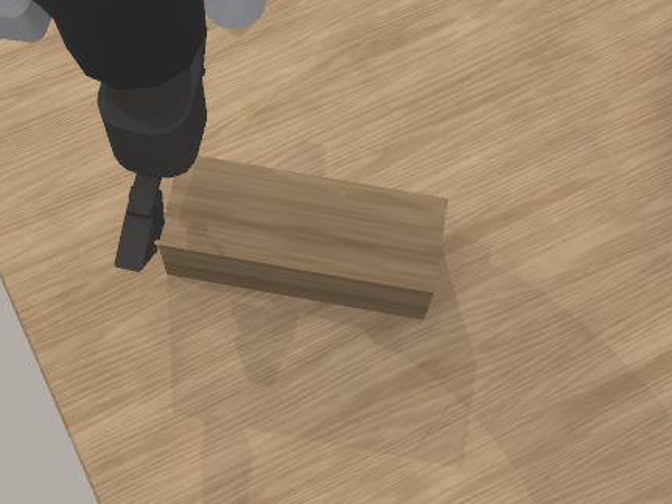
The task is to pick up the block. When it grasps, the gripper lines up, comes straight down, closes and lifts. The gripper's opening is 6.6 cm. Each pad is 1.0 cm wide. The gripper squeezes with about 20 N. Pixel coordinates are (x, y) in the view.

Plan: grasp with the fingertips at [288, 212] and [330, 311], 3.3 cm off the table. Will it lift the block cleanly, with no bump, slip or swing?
No
